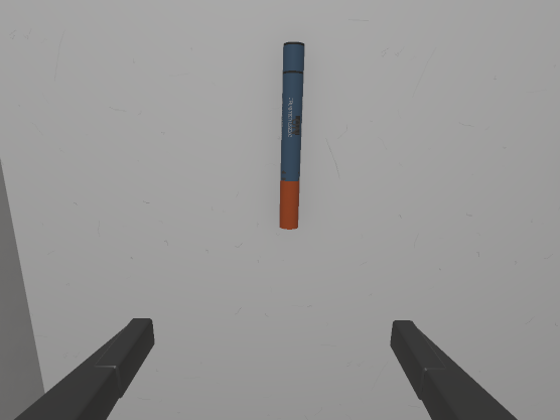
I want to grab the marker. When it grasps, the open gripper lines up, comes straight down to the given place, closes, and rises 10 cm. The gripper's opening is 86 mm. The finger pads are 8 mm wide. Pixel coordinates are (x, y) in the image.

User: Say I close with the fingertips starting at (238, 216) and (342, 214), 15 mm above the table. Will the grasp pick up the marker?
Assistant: No
